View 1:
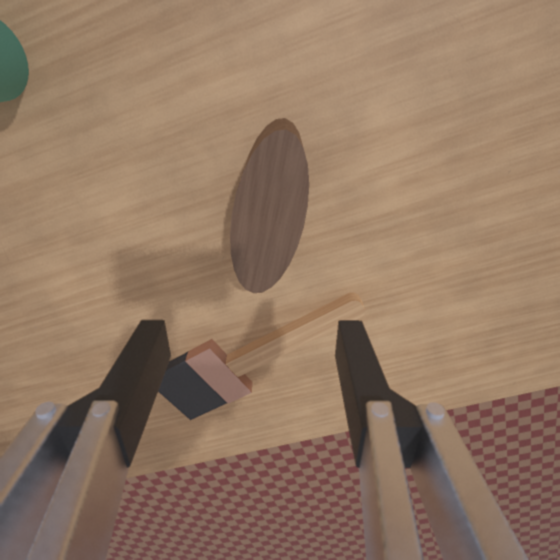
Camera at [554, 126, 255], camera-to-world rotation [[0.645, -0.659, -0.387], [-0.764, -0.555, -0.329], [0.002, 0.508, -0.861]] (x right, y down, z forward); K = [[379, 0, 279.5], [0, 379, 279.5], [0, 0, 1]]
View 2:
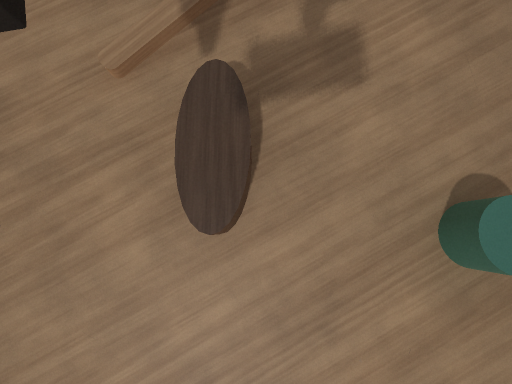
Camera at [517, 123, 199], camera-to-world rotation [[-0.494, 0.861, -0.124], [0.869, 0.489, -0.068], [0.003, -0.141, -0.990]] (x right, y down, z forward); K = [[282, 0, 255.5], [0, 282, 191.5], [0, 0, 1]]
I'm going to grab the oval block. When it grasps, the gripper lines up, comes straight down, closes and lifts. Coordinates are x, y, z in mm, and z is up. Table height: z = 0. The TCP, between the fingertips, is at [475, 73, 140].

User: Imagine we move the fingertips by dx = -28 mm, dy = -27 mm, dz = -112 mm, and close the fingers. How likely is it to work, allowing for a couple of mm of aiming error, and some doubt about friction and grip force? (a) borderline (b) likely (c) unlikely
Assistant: a

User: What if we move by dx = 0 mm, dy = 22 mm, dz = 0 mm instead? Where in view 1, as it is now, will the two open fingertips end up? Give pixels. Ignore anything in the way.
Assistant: [115, 307] and [292, 308]

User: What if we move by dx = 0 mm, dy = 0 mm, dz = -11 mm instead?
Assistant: [174, 321] and [332, 322]
